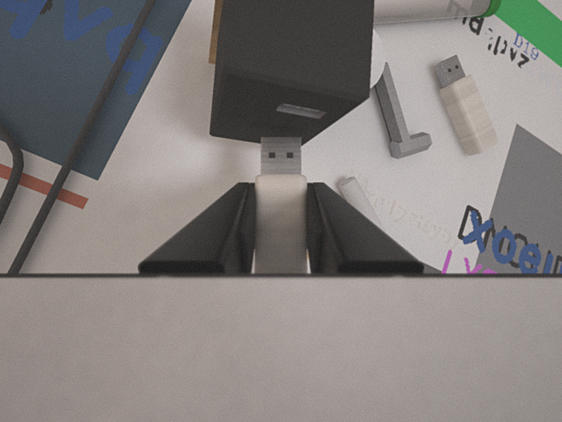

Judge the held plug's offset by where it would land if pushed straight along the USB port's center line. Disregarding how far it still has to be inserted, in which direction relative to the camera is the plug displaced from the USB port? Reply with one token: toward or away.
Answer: away
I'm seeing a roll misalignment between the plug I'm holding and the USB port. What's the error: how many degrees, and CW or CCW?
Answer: 17° CCW
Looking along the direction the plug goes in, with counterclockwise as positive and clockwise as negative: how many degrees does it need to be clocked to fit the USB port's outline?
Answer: -17°
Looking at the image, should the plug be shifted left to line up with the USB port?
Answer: No
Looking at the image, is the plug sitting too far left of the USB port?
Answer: Yes
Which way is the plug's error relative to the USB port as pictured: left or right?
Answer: Left
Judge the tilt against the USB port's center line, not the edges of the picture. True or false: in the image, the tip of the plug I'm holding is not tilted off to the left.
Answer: False
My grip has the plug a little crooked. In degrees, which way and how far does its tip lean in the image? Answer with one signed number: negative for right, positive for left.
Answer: 4°
